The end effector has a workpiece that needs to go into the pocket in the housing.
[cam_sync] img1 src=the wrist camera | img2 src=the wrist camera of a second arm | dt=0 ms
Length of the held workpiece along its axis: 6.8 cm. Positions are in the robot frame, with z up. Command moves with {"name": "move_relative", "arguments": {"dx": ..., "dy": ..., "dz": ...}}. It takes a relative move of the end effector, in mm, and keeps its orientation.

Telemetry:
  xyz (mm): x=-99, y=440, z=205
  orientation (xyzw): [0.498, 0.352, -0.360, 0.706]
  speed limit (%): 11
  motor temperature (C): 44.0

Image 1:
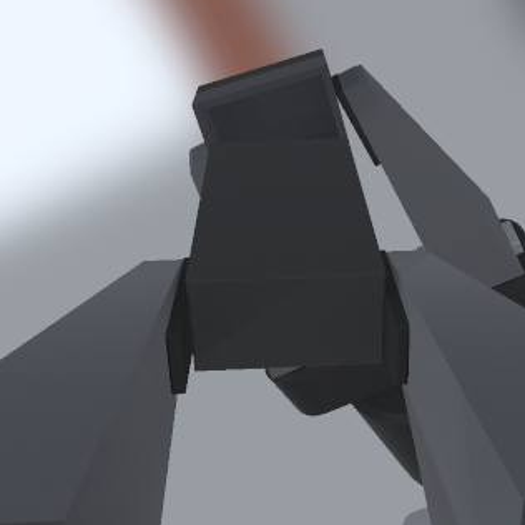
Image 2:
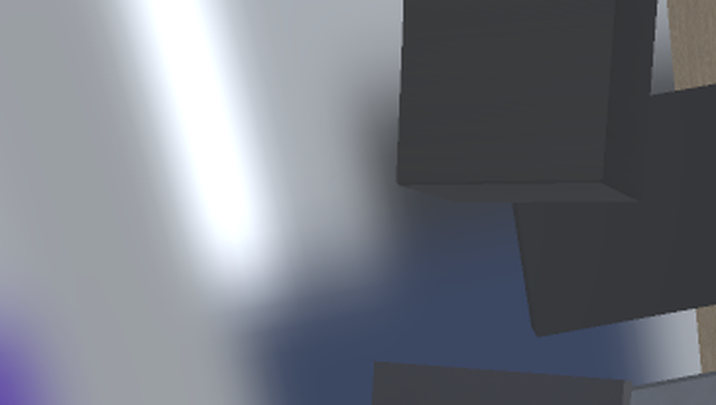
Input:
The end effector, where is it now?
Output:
x=-99, y=440, z=205
